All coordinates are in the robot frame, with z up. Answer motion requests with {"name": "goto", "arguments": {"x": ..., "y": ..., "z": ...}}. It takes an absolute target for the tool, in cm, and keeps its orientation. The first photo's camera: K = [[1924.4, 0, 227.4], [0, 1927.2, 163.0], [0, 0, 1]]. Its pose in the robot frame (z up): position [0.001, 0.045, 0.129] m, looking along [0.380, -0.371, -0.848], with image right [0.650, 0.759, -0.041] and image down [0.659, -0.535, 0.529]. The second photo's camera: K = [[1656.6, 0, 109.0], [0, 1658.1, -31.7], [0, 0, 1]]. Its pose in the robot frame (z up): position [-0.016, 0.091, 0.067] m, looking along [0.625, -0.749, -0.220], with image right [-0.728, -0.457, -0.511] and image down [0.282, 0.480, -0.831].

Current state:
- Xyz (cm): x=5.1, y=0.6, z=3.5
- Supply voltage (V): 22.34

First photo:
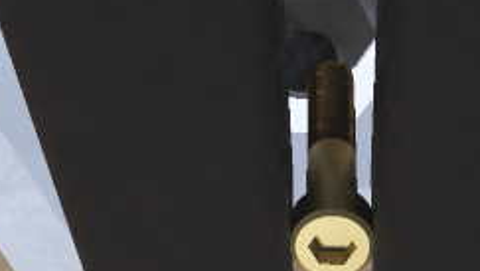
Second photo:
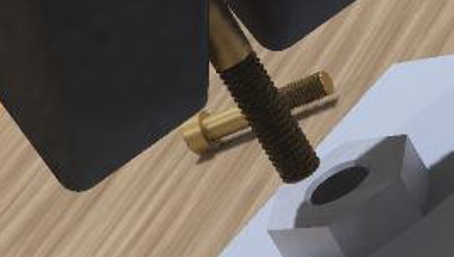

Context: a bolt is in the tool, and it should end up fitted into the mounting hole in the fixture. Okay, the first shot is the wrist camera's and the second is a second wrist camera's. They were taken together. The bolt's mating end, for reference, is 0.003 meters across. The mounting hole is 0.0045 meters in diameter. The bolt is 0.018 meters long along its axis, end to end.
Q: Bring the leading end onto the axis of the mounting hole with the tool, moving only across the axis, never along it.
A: {"name": "goto", "arguments": {"x": 5.0, "y": 0.5, "z": 3.5}}

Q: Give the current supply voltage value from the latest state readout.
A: 22.34 V

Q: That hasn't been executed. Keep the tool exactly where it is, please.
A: {"name": "goto", "arguments": {"x": 5.1, "y": 0.6, "z": 3.5}}
